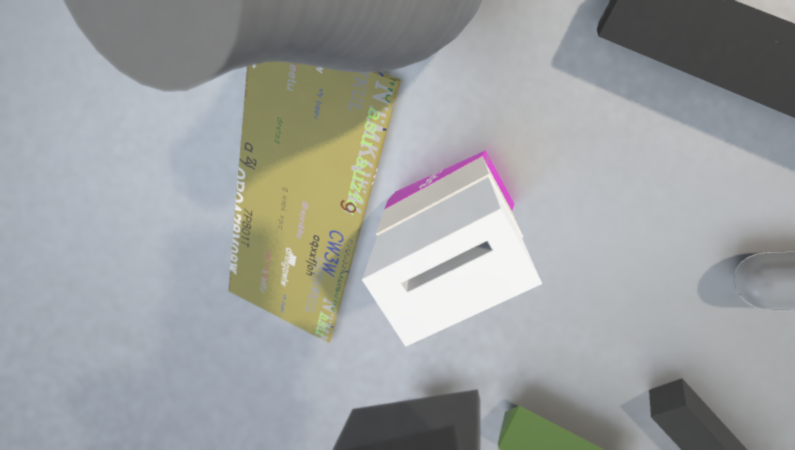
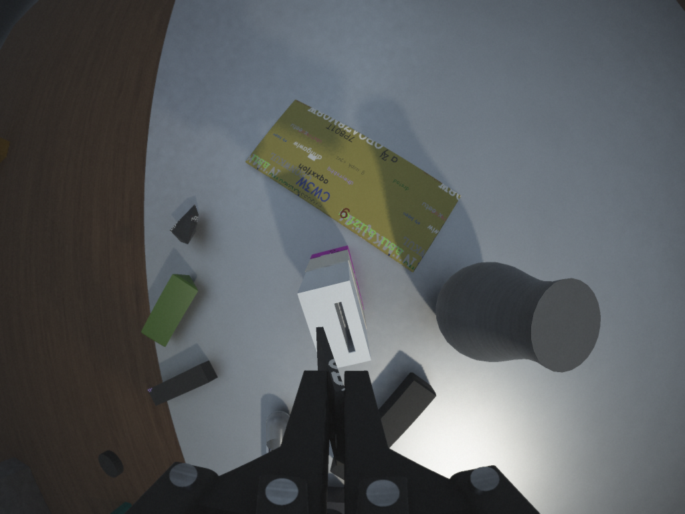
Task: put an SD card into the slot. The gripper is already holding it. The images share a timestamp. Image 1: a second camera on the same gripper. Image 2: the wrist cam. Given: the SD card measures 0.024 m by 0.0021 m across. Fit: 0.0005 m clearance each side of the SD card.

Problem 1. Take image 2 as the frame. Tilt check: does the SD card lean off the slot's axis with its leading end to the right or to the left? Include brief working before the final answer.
Leading end at [320, 361]
30 mm back along its center line: [338, 426]
If it were straight, that would be at [312, 430]
The difference has a component of 25.6 px to the right
At about 4.49 px/mm, that's 25.6 / 4.49 = 5.7 mm
Its rear end leans asin(5.7 / 30) = 11° that way, so its leading end points to the left
Final answer: Left
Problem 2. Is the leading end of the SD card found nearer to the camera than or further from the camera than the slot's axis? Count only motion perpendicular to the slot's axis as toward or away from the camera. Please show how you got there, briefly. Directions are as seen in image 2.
Image 2: leading end at [320, 361], slot at [345, 328]
Image 1: leading end at [415, 403], slot at [445, 267]
Let g be the gap along the axis, d the offset away from image 2's camera, and s the offset to the right in image 2
s ≈ -8.2 mm
In image 2 it looks 10.3 mm out along the axis: 0.44 g + 0.89 d + 0.06 s = 10.3
In image 1 it looks 25.0 mm out along the axis: 0.41 g - 0.16 d - 0.9 s = 25.0
Solving: g = 40.0 mm, d = -7.6 mm
Final answer: Nearer
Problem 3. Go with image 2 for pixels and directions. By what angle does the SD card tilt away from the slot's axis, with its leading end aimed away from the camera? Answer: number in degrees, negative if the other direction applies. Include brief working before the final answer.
If it were straight, the SD card would be seen about 33° from end-on
It's seen about 31° from end-on
Its rear end leans 33 - 31 = 2° nearer to the camera, so its leading end points further from the camera
Final answer: +2
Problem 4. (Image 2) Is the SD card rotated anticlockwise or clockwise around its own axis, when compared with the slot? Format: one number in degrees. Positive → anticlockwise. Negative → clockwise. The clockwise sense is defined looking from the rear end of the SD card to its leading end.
-15
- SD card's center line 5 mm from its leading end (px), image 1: [411, 418]
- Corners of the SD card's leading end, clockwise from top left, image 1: [352, 408], [477, 388], [480, 399], [355, 418]
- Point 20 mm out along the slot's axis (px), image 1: [446, 305]
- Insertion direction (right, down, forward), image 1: [0.08, -0.33, 0.94]
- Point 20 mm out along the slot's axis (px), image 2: [345, 351]
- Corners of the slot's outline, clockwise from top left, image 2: [334, 303], [341, 302], [355, 351], [348, 352]
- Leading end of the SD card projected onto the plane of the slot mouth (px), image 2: [326, 311]
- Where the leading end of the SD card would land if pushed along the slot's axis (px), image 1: [422, 301]
